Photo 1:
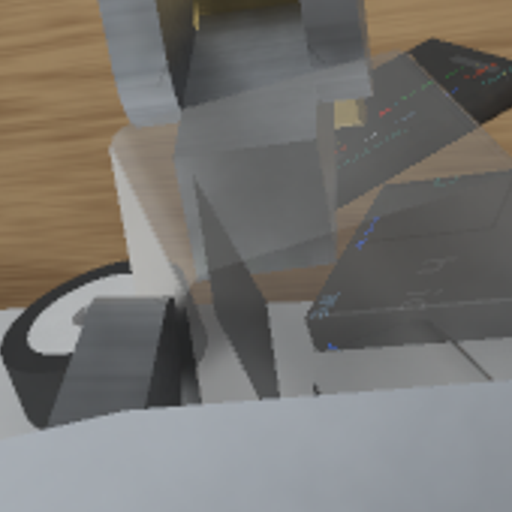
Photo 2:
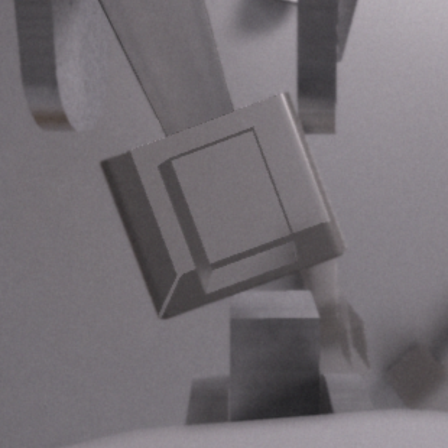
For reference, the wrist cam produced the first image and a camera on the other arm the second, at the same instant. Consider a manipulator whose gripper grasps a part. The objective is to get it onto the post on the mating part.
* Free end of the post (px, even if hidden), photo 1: [256, 211]
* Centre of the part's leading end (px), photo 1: [282, 221]
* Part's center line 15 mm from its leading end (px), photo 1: [366, 350]
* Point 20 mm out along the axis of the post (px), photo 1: [242, 393]
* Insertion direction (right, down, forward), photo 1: [-0.02, -0.32, 0.95]
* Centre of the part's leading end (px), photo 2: [253, 265]
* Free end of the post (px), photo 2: [272, 303]
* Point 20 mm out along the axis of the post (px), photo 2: [272, 138]
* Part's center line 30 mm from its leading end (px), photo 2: [162, 23]
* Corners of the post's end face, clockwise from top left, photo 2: [230, 291], [310, 290], [320, 318], [229, 318]
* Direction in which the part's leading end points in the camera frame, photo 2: [0.35, 0.94, 0.02]
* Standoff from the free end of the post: 5 mm
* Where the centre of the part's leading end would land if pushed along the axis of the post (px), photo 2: [253, 309]
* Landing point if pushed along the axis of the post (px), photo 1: [283, 180]
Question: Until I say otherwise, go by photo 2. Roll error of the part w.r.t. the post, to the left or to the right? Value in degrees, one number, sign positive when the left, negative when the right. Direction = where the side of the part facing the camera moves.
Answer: 2
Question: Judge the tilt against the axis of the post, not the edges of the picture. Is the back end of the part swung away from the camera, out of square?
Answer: Yes
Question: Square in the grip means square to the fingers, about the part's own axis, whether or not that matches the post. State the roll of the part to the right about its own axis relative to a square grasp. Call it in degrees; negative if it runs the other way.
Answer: 6
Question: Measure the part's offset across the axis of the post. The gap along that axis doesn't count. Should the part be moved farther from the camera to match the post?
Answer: Yes
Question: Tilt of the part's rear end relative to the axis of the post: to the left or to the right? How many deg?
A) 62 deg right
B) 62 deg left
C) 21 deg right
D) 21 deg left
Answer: D
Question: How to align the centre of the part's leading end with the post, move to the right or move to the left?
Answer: Right
